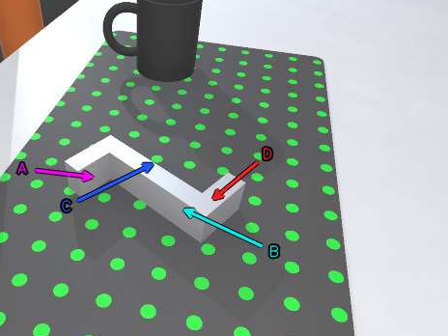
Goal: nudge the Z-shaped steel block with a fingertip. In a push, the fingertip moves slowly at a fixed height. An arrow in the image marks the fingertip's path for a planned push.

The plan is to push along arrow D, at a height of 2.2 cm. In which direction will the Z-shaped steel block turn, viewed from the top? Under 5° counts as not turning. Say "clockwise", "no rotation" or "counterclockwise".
clockwise
